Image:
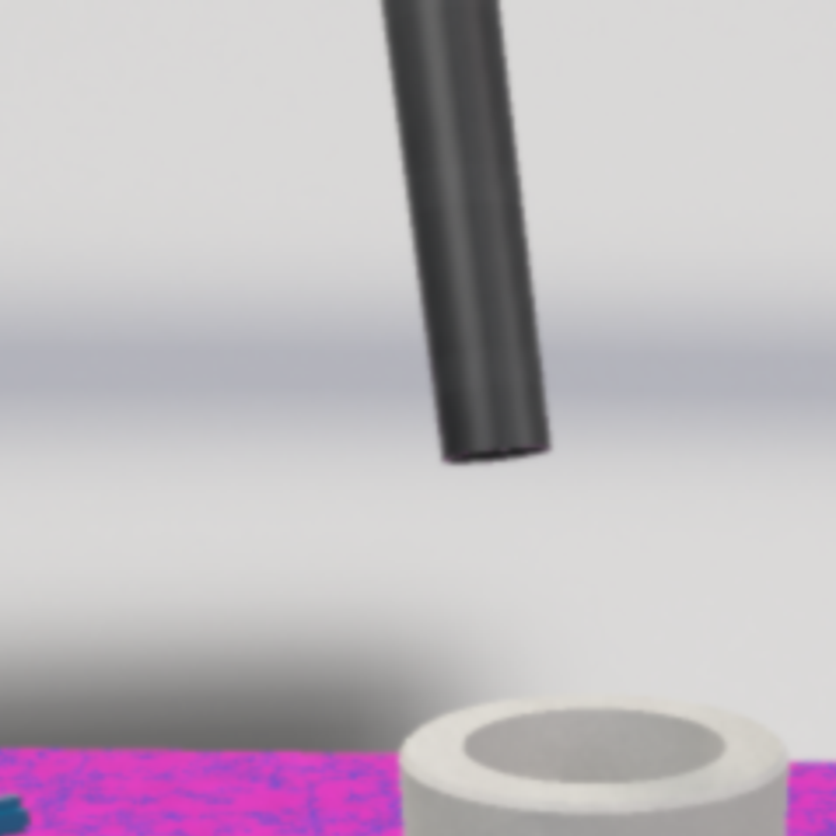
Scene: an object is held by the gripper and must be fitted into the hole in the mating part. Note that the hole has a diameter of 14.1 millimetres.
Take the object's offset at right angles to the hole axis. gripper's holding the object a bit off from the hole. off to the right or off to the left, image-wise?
to the left
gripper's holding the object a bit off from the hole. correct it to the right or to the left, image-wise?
to the right
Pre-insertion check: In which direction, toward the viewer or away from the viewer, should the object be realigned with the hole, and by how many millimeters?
Toward the viewer, 5.0 mm
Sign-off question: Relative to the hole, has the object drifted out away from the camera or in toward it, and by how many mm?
Out away from the camera, 5.0 mm
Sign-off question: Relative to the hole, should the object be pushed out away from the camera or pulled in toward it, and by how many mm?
In toward the camera, 5.0 mm
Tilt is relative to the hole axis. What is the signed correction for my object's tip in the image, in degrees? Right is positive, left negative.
-6°
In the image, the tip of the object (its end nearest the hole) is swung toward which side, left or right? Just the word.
right
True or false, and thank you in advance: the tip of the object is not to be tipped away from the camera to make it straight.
False
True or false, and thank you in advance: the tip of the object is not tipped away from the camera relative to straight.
True
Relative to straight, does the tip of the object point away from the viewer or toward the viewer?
toward
